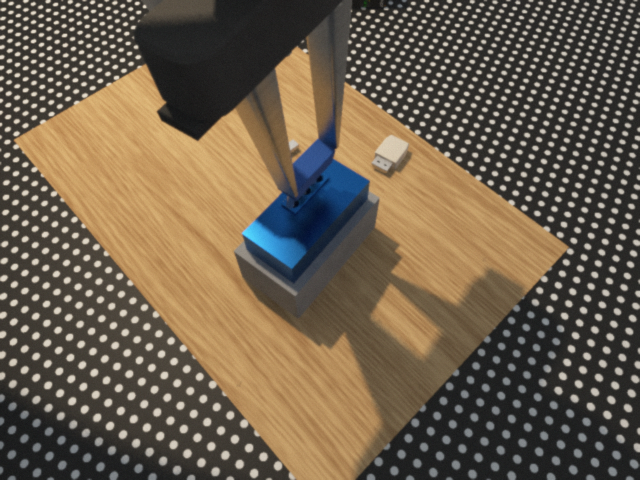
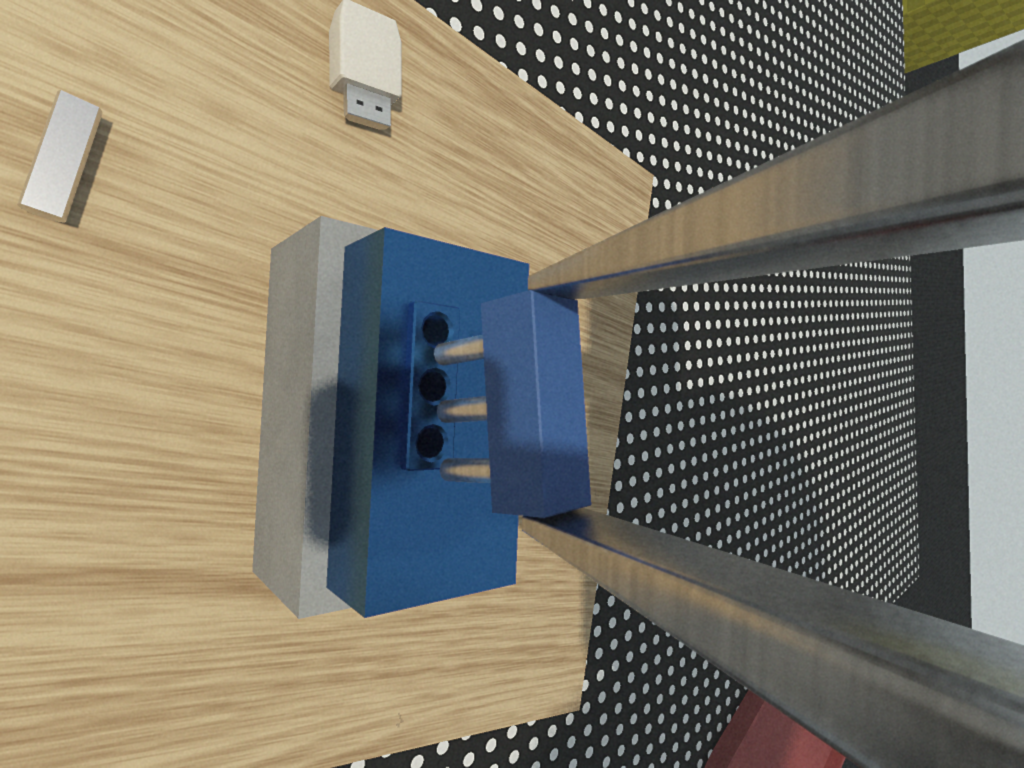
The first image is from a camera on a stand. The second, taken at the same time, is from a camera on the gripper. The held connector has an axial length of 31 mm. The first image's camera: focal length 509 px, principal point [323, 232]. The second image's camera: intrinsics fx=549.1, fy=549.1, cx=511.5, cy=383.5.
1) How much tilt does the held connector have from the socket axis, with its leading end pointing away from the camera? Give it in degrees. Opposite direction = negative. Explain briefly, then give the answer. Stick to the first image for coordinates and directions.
Leading end at [301, 192]
30 mm back along its center line: [308, 163]
If it were straight, that would be at [299, 163]
The difference has a component of 0.8 px toward the camera
At about 1.41 px/mm, that's 0.8 / 1.41 = 0.6 mm
Its back end leans asin(0.6 / 30) = 1° that way, so its leading end points away from the camera
Final answer: +1
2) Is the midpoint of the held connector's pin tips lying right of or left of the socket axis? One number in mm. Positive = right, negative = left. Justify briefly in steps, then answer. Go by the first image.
Leading end at [301, 192], socket at [305, 189]
Gap along the axis ≈ 3.4 mm
Pushed straight in, it lands at [301, 195]
Its miss has a component of 4.5 px left
Scale that way ≈ 1.6 px/mm
Offset = 4.5 / 1.6 = 2.8 mm
Final answer: -2.8
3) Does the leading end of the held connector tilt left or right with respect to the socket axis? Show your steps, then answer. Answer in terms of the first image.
Leading end at [301, 192]
30 mm back along its center line: [308, 163]
If it were straight, that would be at [299, 163]
The difference has a component of 9.1 px right
At about 1.76 px/mm, that's 9.1 / 1.76 = 5.2 mm
Its back end leans asin(5.2 / 30) = 10° that way, so its leading end points left
Final answer: Left
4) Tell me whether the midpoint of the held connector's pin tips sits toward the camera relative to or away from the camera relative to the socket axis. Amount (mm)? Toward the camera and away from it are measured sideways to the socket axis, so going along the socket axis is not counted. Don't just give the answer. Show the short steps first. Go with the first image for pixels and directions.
The first image: leading end at [301, 192], socket at [305, 189]
The second image: leading end at [445, 411], socket at [435, 386]
Let g be the gap along the axis, d the offset away from the first image's camera, and s the offset to the right in the first image
s ≈ -2.8 mm
In the first image it looks -1.8 mm out along the axis: 0.57 g + 0.82 d + 0.01 s = -1.8
In the second image it looks 2.3 mm out along the axis: 0.51 g - 0.55 d + 0.66 s = 2.3
Solving: g = 3.3 mm, d = -4.5 mm
Final answer: Toward, 4.5 mm
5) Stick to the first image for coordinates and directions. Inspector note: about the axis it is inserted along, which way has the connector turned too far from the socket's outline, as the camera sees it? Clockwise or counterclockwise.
counterclockwise
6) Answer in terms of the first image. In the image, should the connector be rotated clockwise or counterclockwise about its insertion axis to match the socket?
clockwise
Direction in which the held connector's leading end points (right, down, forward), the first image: [-0.17, 0.49, 0.86]
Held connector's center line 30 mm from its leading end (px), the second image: [559, 401]
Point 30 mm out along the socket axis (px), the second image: [526, 387]
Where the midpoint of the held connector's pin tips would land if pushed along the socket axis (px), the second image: [437, 411]
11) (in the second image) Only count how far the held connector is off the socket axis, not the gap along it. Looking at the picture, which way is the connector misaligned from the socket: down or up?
Down
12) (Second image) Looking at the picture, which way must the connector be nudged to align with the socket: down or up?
Up
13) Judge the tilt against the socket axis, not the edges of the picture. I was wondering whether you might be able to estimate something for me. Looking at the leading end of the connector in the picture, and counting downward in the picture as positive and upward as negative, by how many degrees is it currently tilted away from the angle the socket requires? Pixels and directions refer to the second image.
+6°
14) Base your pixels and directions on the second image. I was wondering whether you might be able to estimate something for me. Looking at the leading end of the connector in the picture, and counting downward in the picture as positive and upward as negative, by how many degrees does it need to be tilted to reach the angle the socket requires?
-6°
